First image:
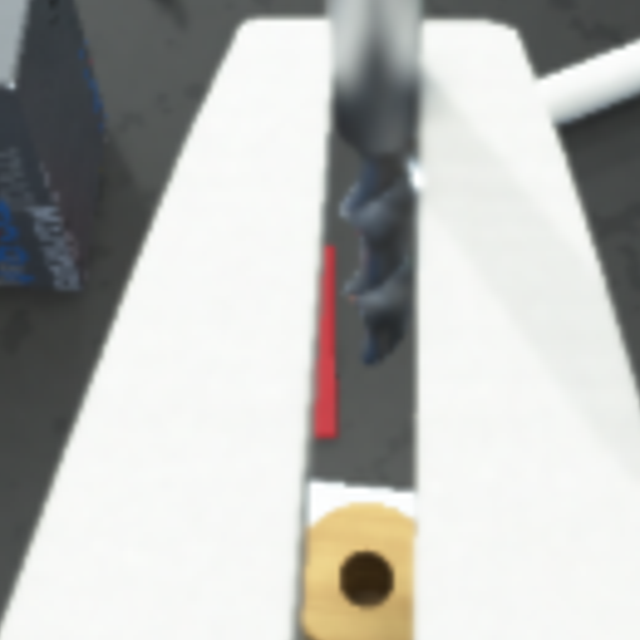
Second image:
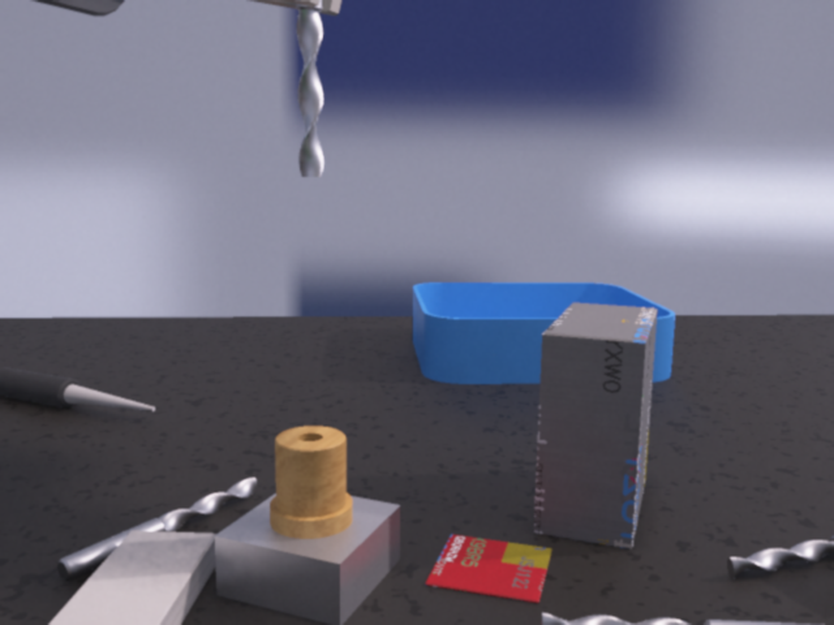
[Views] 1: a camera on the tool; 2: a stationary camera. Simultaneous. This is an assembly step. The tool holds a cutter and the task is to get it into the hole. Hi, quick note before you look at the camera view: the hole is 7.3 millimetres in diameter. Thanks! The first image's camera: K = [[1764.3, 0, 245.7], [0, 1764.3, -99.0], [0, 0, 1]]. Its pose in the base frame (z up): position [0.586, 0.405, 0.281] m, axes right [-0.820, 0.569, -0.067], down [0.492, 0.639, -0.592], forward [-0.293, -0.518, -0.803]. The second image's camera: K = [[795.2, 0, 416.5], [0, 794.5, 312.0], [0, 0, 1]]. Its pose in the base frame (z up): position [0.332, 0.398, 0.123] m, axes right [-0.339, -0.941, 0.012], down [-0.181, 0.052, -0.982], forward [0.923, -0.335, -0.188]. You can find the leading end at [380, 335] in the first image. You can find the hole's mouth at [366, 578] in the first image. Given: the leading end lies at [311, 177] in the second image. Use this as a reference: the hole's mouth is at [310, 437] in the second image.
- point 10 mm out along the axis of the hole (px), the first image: [365, 556]
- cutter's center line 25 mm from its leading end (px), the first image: [378, 219]
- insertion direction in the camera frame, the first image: [0.07, 0.59, 0.80]
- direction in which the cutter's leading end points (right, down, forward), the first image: [0.07, 0.59, 0.80]
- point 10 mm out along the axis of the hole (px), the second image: [310, 404]
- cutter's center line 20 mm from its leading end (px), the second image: [310, 100]
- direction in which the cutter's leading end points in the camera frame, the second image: [-0.01, 0.98, 0.19]
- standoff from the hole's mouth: 7.46 cm
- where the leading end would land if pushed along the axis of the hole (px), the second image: [314, 440]
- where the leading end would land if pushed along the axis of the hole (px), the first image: [383, 560]
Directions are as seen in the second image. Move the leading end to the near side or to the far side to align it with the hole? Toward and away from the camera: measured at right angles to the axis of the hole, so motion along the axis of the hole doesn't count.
far side
